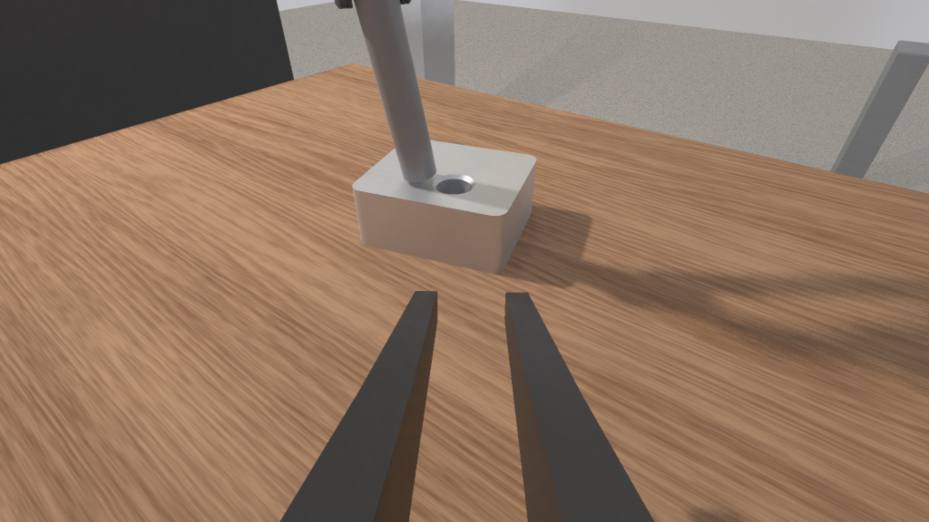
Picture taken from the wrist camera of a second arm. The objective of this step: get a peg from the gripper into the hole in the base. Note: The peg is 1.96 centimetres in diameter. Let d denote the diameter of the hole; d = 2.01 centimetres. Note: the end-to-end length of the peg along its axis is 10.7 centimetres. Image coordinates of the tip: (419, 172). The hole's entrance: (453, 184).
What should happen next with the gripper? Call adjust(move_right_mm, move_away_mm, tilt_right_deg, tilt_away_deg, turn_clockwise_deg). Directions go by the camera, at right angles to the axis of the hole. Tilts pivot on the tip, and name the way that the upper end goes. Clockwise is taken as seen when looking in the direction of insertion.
adjust(18.9, -6.4, 9, 4, 0)
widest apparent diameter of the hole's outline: 36 px
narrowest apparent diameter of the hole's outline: 17 px
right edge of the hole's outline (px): (471, 183)
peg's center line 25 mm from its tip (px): (409, 131)
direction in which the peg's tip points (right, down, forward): [0.15, 0.73, 0.66]
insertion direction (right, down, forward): [0.00, 0.79, 0.61]
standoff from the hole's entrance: 5 mm
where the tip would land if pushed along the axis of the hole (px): (420, 179)
